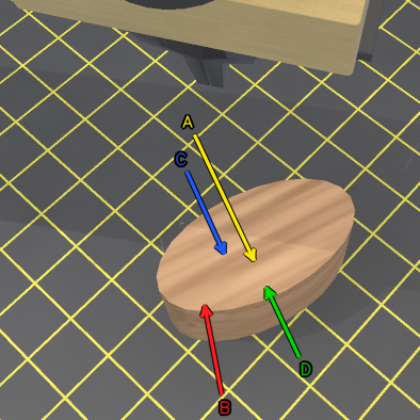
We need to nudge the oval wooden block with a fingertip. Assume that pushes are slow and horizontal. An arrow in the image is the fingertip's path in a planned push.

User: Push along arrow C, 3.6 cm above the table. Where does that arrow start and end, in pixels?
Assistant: From (187, 172) to (223, 252)

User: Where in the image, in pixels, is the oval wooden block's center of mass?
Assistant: (258, 261)

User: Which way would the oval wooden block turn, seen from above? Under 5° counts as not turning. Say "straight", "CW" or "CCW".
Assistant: CCW
